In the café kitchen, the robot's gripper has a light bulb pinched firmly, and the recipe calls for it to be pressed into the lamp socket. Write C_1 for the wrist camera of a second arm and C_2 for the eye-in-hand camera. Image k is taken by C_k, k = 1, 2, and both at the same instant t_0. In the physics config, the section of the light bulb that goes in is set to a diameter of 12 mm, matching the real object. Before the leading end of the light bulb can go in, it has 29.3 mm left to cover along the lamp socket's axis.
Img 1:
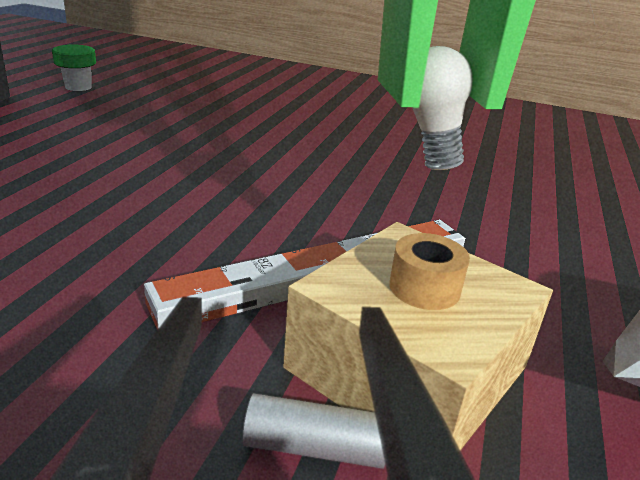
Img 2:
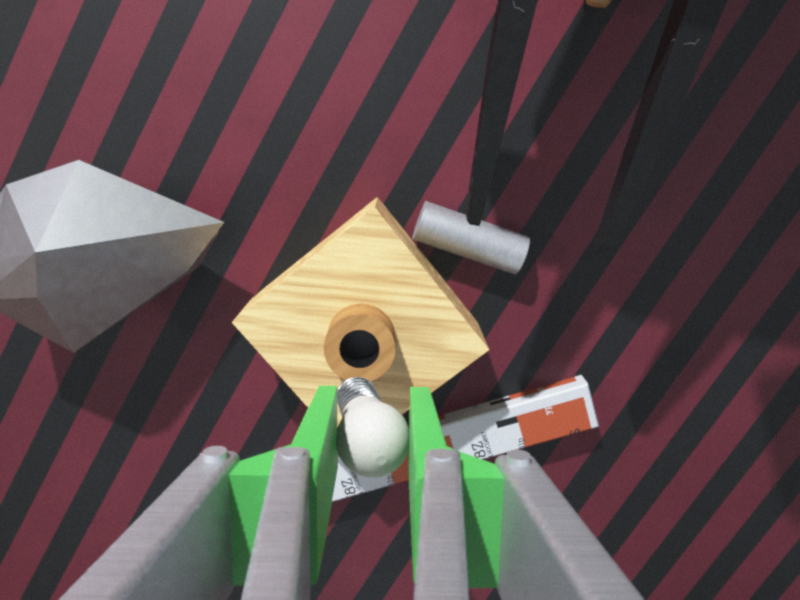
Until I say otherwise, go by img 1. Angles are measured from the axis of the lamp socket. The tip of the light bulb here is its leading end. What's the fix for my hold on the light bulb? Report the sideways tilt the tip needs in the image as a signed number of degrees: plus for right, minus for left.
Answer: -16°
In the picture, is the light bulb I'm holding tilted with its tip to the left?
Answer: No
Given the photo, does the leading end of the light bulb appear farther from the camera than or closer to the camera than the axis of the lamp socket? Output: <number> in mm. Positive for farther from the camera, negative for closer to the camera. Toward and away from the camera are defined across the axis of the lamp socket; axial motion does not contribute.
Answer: 3.6
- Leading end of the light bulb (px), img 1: [444, 163]
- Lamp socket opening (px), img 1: [432, 251]
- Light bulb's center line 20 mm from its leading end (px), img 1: [438, 98]
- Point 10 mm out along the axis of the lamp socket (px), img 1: [438, 225]
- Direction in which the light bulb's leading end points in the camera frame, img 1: [0.18, 0.88, 0.44]
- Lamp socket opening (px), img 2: [359, 349]
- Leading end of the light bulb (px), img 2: [355, 393]
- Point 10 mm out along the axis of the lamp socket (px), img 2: [357, 358]
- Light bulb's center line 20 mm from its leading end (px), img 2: [369, 429]
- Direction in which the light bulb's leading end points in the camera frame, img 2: [-0.25, -0.36, 0.90]
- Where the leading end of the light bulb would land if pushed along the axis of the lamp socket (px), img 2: [360, 360]
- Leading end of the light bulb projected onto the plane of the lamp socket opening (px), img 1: [427, 245]
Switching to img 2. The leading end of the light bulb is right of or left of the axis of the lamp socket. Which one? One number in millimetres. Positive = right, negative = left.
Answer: 0.9
